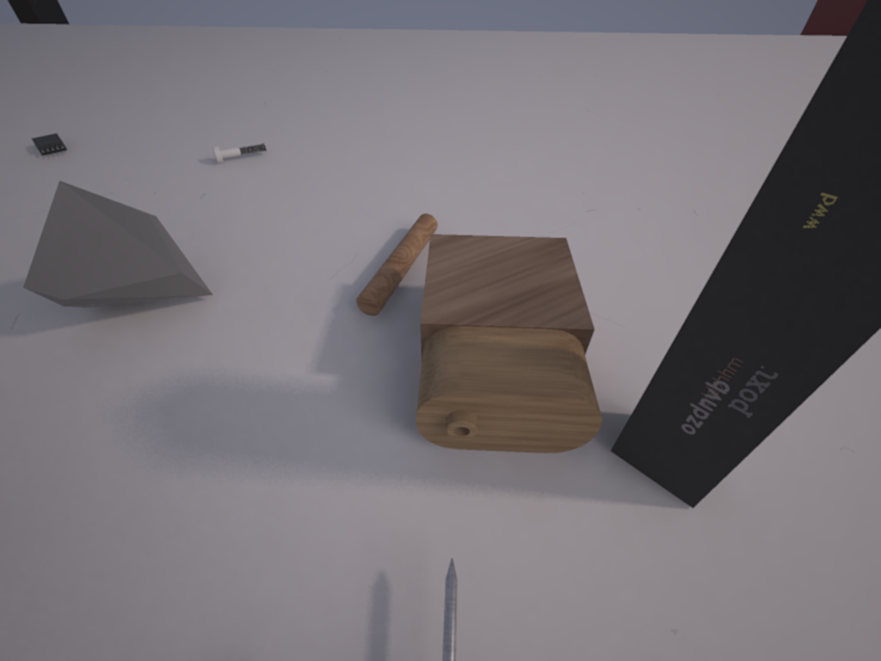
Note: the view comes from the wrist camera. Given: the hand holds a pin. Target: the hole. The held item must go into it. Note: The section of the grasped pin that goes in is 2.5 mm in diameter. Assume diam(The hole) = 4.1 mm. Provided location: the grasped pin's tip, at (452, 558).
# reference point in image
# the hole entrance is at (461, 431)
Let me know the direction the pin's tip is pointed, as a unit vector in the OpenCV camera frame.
[0.05, -0.75, 0.66]
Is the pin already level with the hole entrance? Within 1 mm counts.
No
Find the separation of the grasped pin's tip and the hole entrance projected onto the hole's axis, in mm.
27.8
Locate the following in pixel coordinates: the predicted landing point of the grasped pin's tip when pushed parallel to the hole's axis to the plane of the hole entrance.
(454, 439)
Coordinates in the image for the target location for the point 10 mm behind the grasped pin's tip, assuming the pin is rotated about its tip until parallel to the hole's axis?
(450, 615)
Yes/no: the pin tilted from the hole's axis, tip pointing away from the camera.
No
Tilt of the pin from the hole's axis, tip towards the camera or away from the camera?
Towards
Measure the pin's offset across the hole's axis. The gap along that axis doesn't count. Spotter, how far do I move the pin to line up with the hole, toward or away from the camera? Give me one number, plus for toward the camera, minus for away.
+3.8 mm
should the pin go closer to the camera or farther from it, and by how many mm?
closer to the camera, 3.8 mm
